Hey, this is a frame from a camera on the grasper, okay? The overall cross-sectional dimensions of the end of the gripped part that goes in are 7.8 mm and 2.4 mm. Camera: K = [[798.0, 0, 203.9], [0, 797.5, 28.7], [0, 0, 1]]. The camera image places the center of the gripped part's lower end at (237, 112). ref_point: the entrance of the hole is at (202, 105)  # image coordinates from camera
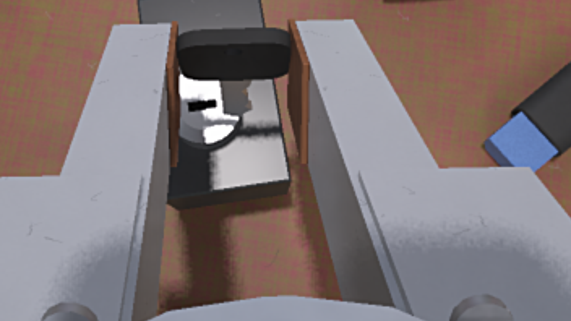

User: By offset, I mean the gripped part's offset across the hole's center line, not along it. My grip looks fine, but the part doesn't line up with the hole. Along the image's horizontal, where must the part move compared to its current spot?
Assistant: To the left of it.

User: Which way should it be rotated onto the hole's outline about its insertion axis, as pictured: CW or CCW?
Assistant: CCW

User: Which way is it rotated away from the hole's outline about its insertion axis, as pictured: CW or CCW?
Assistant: CW

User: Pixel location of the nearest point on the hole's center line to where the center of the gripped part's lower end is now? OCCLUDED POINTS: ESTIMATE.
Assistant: (199, 97)

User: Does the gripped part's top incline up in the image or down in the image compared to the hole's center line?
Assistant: up

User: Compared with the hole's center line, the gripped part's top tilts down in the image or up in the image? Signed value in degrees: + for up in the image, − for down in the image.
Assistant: 6

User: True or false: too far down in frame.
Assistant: True

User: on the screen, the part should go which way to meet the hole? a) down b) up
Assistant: b

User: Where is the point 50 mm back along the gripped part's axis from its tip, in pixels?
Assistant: (233, 46)

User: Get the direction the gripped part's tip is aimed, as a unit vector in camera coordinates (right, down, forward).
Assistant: [0.06, 0.37, 0.93]

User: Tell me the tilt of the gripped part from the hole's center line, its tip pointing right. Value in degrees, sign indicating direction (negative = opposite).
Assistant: -1

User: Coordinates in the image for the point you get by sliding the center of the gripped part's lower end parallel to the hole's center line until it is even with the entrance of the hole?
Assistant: (238, 119)

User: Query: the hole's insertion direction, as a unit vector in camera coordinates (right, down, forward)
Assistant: [0.07, 0.28, 0.96]

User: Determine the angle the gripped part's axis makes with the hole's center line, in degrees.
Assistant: 6 deg
